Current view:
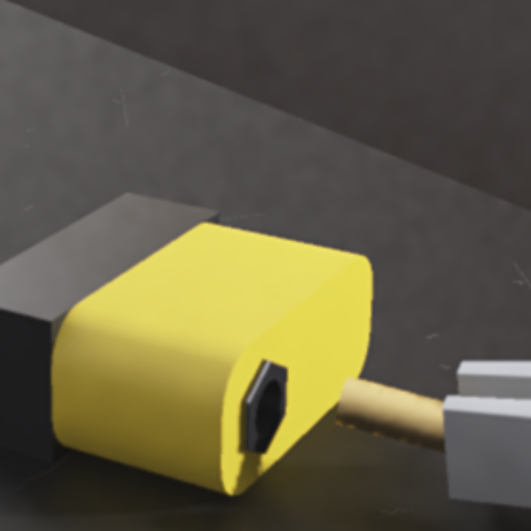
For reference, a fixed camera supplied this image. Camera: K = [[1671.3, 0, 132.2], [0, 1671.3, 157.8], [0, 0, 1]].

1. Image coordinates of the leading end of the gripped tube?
(343,400)

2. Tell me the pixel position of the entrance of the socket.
(268,408)

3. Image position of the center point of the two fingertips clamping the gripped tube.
(456,428)

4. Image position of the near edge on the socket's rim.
(257,405)

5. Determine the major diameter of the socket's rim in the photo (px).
59 px

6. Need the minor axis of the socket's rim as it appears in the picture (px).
22 px

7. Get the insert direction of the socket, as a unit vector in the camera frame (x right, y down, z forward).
[-0.86, -0.17, 0.48]

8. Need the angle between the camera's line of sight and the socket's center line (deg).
67.7°

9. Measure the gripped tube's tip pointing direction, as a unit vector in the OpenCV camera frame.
[-0.93, -0.22, 0.30]

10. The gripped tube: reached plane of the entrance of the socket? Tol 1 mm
no

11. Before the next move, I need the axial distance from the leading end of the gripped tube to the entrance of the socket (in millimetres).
15 mm

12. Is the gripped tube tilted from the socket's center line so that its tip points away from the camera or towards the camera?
towards

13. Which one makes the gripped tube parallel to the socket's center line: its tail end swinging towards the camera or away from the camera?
towards

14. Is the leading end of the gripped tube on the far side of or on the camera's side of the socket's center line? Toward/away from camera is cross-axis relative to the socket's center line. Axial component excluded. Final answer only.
far side
